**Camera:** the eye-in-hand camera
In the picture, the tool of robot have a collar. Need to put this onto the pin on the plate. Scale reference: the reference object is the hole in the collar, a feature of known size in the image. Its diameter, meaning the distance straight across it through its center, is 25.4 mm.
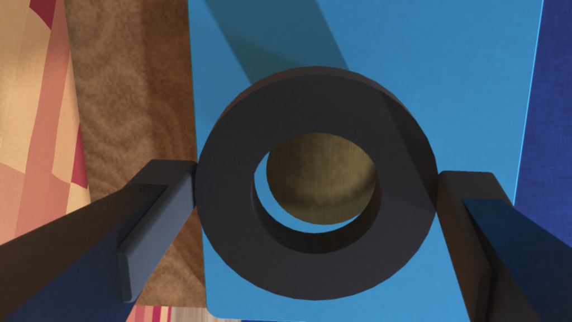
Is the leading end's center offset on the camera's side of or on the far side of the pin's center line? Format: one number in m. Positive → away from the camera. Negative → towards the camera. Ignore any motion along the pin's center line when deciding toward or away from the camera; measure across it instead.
0.000
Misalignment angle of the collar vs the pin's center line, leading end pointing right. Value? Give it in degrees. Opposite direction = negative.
-3
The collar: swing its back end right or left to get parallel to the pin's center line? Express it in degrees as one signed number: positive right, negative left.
-3
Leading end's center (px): (314, 178)
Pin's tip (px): (323, 172)
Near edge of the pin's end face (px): (326, 116)
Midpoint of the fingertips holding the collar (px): (315, 185)
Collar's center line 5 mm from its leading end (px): (315, 187)
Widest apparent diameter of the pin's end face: 116 px
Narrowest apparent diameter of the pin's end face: 108 px
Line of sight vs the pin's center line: 21°
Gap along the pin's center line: 0.003 m
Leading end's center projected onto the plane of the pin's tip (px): (315, 172)
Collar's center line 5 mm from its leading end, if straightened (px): (314, 187)
